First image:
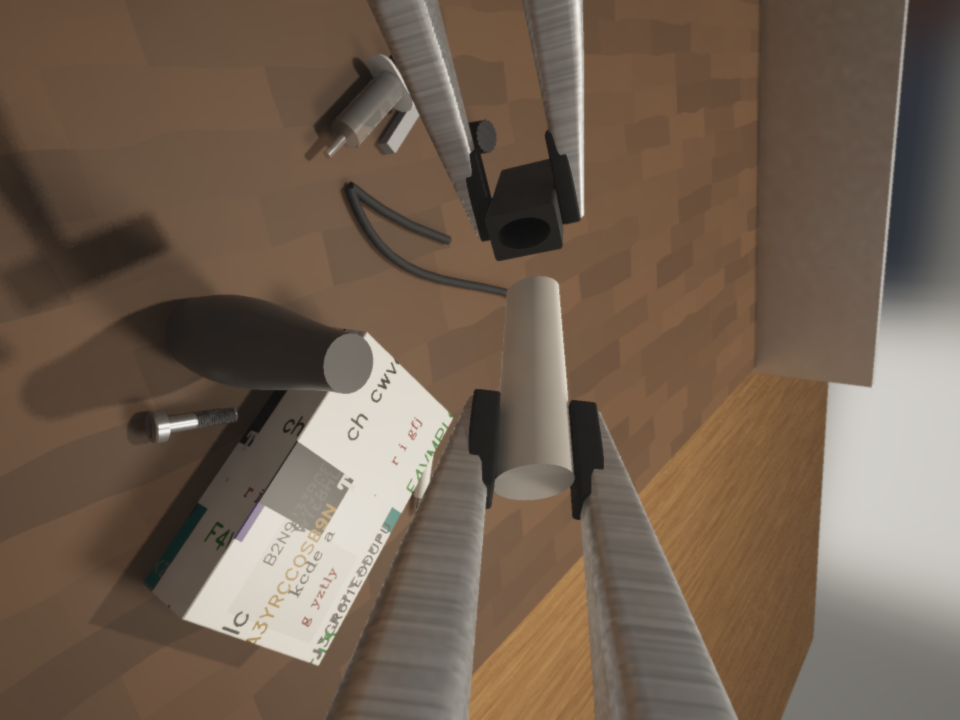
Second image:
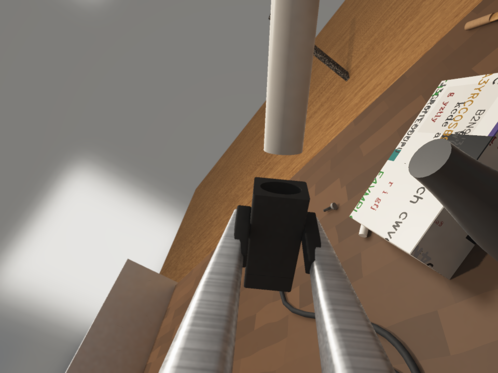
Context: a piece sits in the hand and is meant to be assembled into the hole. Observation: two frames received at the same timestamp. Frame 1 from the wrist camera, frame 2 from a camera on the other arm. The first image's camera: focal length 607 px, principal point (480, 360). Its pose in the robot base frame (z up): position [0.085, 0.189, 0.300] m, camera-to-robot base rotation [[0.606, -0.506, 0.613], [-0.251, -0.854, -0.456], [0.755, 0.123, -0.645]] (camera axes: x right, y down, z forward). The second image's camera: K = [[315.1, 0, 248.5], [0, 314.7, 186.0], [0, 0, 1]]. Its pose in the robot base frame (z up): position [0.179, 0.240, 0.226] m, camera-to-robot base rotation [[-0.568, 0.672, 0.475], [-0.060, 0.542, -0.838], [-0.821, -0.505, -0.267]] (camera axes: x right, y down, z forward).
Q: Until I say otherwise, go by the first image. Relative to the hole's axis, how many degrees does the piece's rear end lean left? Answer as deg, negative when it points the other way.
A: -3
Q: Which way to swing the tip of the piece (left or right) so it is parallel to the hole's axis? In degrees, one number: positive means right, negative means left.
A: 3
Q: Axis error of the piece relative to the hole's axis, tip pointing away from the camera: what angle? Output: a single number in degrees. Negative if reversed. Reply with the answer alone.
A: 1
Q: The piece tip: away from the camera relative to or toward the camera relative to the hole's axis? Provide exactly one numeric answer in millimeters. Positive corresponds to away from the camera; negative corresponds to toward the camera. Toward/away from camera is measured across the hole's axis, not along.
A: 14.8
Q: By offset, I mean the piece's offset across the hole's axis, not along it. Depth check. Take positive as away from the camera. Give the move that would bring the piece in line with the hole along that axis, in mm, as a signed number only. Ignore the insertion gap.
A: -14.8
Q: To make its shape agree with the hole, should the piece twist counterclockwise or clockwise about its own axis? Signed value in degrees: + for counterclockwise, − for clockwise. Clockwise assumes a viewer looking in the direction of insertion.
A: -1
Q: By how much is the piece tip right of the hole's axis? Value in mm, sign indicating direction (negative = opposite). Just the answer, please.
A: 5.3
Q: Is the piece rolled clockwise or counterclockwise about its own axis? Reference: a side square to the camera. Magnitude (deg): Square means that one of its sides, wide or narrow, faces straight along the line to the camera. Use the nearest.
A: counterclockwise, 13 degrees
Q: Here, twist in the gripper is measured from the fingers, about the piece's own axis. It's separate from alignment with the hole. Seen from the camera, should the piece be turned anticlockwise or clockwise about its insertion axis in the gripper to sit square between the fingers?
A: Clockwise
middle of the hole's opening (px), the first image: (523, 233)
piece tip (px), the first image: (532, 290)
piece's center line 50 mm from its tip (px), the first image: (532, 381)
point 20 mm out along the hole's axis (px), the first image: (519, 259)
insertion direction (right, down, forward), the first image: [0.13, -0.56, 0.82]
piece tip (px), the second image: (283, 150)
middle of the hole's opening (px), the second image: (281, 187)
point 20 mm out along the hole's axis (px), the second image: (287, 142)
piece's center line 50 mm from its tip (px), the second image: (293, 23)
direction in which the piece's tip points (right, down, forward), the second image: [-0.02, 0.88, 0.48]
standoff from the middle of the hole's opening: 10.1 mm
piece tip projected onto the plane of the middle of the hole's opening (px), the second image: (280, 171)
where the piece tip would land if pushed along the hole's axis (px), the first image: (534, 276)
